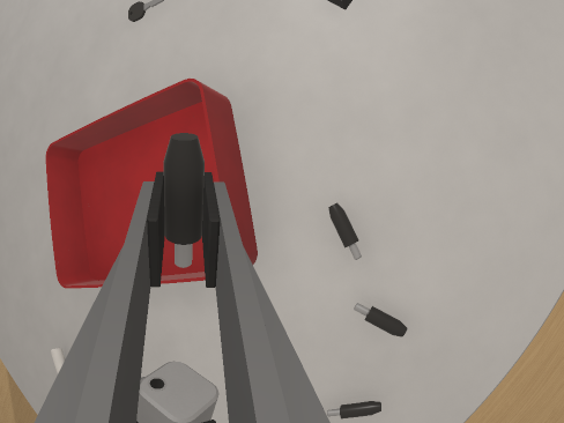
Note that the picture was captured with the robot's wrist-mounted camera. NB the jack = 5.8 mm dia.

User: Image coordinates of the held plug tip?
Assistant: (183, 264)
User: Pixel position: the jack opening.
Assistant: (157, 383)
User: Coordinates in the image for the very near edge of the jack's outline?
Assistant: (156, 389)
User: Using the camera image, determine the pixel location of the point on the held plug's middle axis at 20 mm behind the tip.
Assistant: (183, 207)
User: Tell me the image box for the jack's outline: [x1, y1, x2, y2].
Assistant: [149, 378, 164, 389]
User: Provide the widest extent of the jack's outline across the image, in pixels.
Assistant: 15
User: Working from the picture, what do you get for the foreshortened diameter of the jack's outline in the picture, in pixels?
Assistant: 11
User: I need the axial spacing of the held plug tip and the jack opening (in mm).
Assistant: 57
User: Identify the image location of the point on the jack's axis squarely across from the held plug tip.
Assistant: (172, 267)
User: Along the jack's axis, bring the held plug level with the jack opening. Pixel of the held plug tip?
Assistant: (165, 379)
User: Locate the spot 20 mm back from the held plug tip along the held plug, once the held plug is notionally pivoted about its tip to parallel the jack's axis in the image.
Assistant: (191, 206)
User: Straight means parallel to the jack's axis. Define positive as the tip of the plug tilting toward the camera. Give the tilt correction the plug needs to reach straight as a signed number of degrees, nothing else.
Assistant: 4
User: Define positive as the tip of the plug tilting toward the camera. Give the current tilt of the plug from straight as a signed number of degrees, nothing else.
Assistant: -4
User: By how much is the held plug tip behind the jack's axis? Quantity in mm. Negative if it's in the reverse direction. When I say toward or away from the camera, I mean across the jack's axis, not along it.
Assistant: 3
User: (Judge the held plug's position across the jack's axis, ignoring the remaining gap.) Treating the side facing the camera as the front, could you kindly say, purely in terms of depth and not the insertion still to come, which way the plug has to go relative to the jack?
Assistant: Toward the front
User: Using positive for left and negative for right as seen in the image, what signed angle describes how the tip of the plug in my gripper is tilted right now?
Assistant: -7°
